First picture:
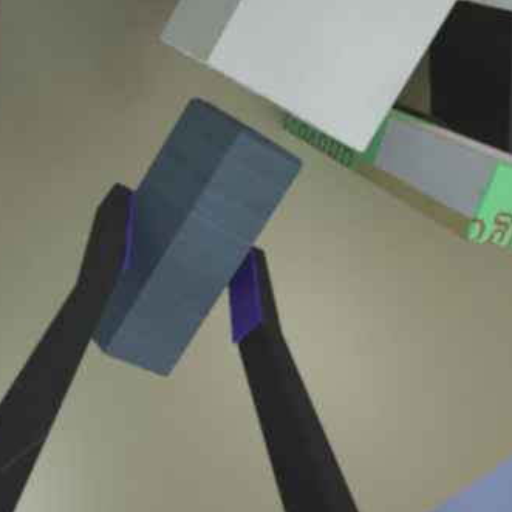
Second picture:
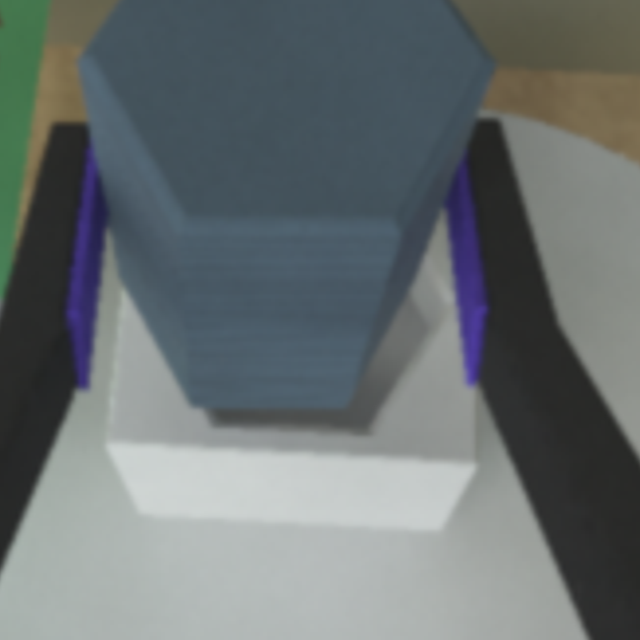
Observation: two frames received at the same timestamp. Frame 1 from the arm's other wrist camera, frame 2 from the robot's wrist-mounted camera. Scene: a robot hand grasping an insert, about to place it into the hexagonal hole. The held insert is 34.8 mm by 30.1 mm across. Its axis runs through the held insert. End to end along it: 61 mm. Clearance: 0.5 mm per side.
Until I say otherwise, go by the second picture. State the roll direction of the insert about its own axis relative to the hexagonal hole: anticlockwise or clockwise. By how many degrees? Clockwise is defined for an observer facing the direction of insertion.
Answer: 4 deg anticlockwise
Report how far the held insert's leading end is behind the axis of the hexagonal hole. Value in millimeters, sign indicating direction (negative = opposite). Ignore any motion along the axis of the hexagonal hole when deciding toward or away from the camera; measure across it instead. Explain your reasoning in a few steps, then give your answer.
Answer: The second picture: tip at (268, 280), hexagonal hole at (300, 294)
The first picture: tip at (251, 130), hexagonal hole at (255, 92)
Let g be the gap along the axis, d the offset away from the second picture's camera, and s the offset to the right in the second picture
s ≈ -3.8 mm
In the second picture it looks 1.5 mm out along the axis: 0.29 g + 0.96 d + 0.03 s = 1.5
In the first picture it looks 8.2 mm out along the axis: 1.0 g + 0.01 d = 8.2
Solving: g = 8.2 mm, d = -0.8 mm
Answer: -0.8
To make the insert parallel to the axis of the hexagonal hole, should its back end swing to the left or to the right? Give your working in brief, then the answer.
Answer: Tip at (268, 280)
50 mm back along its center line: (284, 109)
If it were straight, that would be at (262, 108)
The difference has a component of 21.7 px to the right
At about 11.34 px/mm, that's 21.7 / 11.34 = 1.9 mm
Its back end leans asin(1.9 / 50) = 2° that way, so its tip points to the left
Answer: left
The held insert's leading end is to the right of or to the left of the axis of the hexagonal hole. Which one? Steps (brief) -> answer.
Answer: Tip at (268, 280), hexagonal hole at (300, 294)
Gap along the axis ≈ 8.2 mm
Pushed straight in, it lands at (268, 300)
Its miss has a component of 31.4 px to the left
Scale that way ≈ 8.19 px/mm
Offset = 31.4 / 8.19 = 3.8 mm
Answer: left
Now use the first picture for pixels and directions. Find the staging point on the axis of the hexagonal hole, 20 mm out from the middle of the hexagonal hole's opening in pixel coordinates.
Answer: (214, 164)
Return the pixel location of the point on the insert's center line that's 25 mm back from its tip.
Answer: (198, 215)
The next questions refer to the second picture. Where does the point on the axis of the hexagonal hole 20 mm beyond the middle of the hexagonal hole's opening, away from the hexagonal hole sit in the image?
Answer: (301, 241)
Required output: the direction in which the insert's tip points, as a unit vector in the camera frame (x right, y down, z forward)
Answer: [-0.06, 0.46, 0.89]
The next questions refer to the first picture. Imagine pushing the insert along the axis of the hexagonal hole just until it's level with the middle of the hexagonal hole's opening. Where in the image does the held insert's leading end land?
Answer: (268, 100)
